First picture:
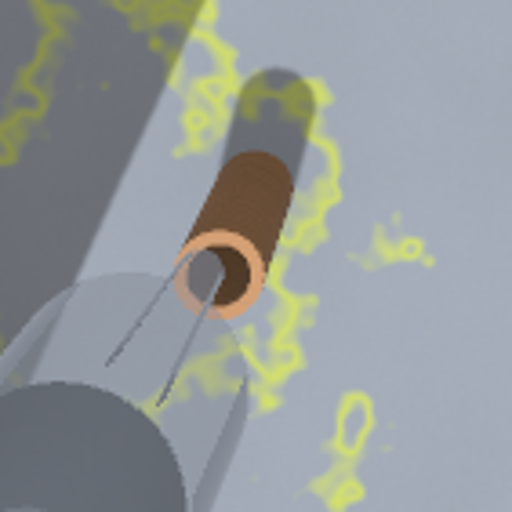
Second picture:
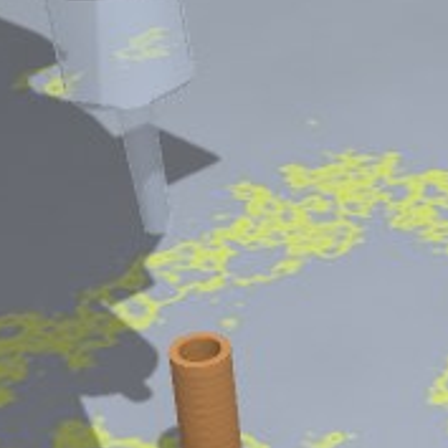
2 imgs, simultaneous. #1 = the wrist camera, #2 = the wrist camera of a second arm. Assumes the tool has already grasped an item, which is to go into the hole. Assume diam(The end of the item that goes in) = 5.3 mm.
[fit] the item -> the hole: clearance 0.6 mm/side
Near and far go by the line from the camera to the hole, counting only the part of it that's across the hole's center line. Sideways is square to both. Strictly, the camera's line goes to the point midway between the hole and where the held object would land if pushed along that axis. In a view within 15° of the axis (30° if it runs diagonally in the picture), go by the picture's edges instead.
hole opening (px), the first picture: (218, 275)
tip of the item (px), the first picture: (200, 272)
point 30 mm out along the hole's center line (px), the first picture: (152, 437)
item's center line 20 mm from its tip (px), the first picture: (139, 374)
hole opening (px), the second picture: (199, 349)
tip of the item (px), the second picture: (158, 227)
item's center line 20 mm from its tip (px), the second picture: (133, 103)
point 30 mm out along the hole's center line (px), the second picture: (177, 170)
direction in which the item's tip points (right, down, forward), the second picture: [0.16, 0.79, 0.59]
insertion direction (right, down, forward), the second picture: [0.10, 0.79, 0.60]
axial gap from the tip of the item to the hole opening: 17 mm
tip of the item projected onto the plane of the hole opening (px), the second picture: (172, 326)
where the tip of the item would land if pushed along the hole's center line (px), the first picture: (232, 198)
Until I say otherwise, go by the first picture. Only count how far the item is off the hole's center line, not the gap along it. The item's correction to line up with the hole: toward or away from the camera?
Away
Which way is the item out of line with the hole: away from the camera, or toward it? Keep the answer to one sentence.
It is out of line toward the camera.
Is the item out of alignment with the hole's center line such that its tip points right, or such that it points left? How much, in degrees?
3 deg right
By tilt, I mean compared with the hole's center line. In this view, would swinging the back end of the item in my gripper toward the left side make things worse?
Yes
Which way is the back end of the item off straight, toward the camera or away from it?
Toward the camera, by 2°.
